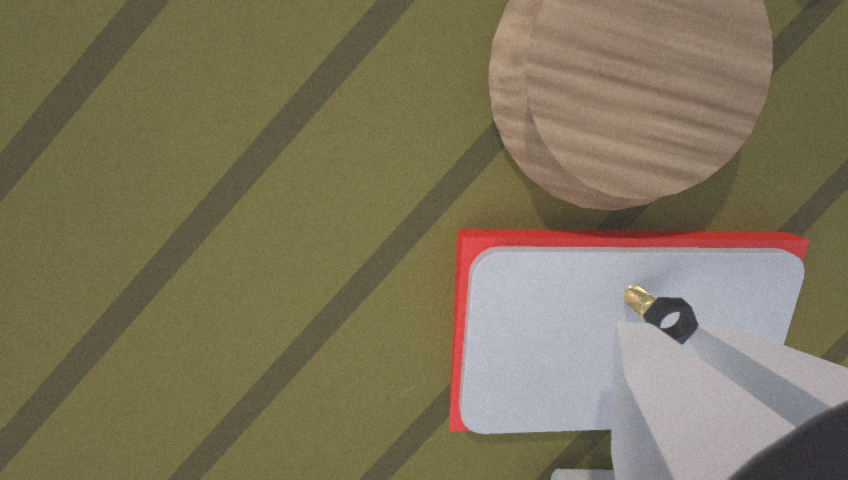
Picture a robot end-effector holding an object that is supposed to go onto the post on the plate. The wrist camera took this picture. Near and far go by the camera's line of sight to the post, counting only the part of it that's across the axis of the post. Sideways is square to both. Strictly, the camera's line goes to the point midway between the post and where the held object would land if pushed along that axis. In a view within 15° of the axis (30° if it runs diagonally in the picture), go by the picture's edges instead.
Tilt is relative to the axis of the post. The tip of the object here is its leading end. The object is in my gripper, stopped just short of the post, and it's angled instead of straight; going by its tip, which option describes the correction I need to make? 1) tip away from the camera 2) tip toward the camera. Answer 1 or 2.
2
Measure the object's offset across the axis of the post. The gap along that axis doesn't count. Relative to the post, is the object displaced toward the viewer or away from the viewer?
Toward the viewer
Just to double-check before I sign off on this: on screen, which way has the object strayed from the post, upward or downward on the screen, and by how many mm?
Upward, 1.4 mm
